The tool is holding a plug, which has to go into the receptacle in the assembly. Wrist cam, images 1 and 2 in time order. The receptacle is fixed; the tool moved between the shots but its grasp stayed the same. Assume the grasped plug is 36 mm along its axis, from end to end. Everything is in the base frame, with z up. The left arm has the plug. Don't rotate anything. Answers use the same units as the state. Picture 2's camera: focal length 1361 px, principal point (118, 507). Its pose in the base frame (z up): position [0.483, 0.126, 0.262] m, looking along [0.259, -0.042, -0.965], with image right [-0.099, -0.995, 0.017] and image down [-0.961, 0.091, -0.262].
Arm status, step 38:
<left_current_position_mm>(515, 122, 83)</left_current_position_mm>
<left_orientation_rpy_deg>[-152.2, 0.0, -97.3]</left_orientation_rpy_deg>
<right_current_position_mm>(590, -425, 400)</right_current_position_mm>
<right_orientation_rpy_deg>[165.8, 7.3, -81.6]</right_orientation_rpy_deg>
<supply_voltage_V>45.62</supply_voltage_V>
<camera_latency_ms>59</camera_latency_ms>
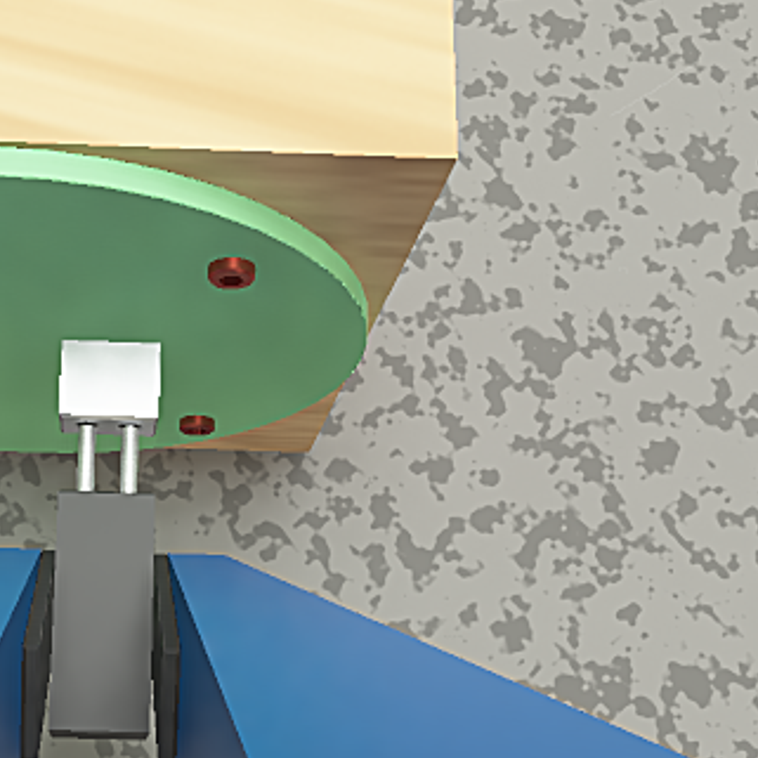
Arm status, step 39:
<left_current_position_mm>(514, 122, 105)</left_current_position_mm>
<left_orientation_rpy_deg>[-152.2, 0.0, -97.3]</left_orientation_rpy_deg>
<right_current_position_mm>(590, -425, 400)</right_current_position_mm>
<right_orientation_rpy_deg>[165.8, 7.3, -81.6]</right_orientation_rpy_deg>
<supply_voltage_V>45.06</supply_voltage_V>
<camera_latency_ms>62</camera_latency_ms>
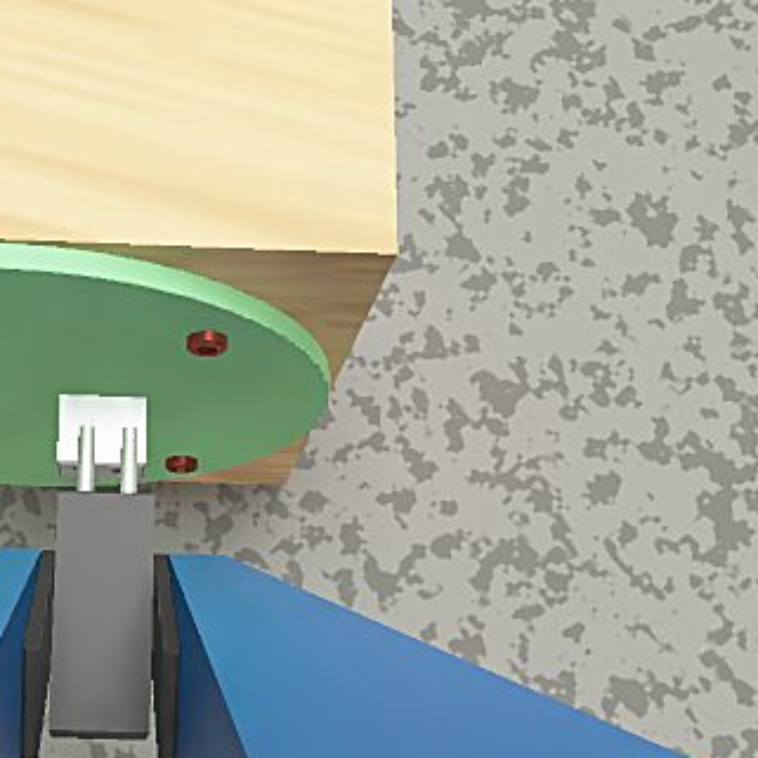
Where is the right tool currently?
(590, -425, 400)
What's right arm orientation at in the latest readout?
[165.8, 7.3, -81.6]
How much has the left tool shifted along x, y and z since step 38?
(-1, 0, 22)
